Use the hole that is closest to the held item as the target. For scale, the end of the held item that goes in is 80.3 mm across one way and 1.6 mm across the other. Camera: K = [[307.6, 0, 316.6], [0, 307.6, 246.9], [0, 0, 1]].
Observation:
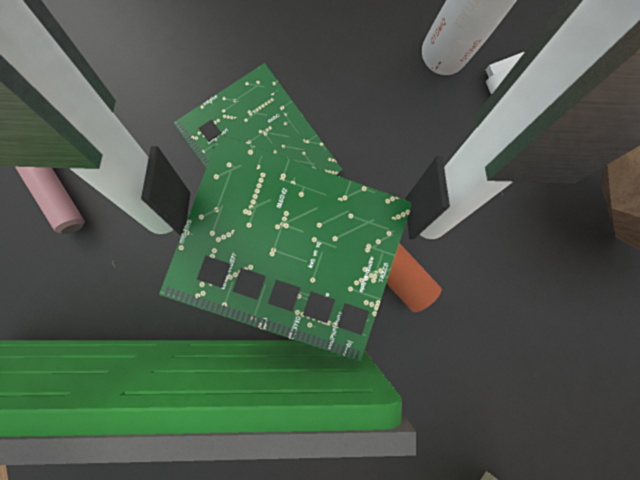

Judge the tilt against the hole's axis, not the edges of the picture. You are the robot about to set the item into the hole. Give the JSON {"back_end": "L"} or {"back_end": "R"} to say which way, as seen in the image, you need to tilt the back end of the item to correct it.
{"back_end": "L"}

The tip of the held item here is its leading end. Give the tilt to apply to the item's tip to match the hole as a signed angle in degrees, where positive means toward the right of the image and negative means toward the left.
+18°

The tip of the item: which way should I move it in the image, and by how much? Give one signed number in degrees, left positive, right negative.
-18°

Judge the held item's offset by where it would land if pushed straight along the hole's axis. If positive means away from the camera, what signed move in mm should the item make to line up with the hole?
+5.4 mm

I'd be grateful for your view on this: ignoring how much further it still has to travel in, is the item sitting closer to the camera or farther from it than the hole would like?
closer

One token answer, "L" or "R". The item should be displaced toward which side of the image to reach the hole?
L

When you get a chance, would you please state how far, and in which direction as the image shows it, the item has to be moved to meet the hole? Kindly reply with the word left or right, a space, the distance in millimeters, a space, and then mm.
left 0.8 mm
